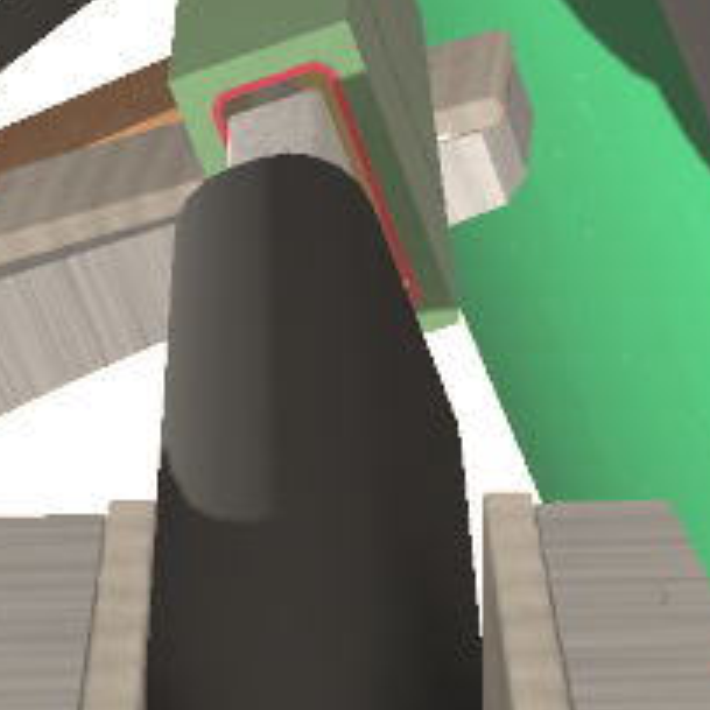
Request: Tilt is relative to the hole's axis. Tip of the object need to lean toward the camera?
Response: No
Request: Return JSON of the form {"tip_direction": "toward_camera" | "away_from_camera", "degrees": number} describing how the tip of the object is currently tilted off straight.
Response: {"tip_direction": "toward_camera", "degrees": 4.4}
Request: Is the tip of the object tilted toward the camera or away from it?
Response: toward
